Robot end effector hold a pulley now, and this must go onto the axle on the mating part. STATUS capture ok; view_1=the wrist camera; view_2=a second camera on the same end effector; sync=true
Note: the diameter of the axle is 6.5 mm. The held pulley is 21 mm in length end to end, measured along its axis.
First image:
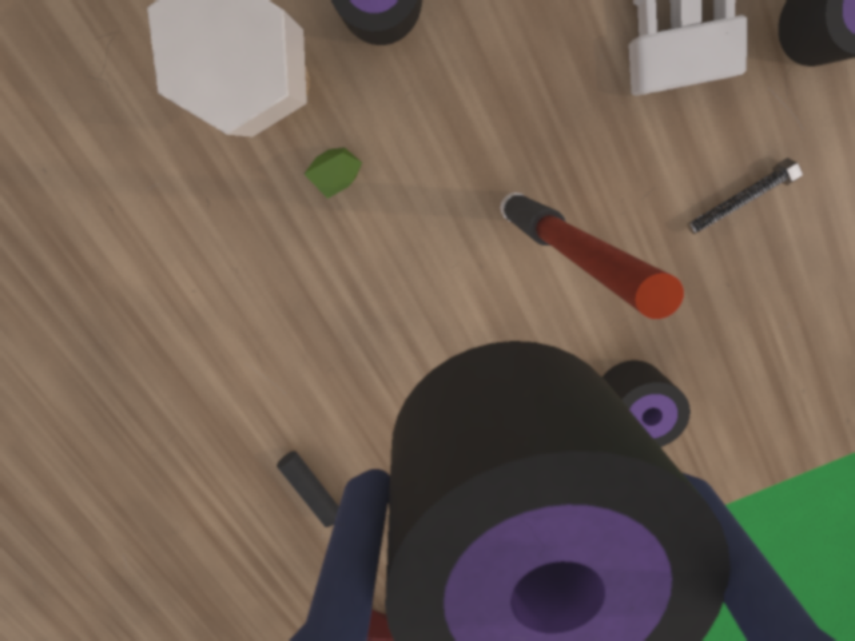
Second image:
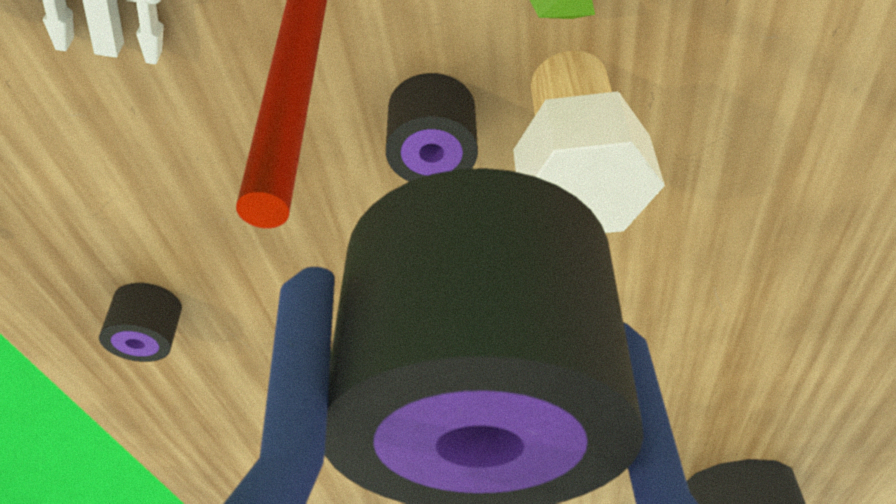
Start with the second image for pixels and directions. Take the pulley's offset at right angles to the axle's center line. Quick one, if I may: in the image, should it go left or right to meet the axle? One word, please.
left

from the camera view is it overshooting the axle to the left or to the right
to the right

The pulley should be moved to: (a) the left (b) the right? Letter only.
a

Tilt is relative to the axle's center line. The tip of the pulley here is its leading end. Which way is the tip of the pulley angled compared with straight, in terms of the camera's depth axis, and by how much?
Away from the camera, 2°

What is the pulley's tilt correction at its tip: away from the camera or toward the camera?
The tip needs 2° toward the camera.

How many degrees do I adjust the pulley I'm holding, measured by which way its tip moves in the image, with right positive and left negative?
-2°

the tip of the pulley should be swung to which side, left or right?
left

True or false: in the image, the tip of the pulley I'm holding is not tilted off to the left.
True

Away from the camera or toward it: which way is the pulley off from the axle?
toward
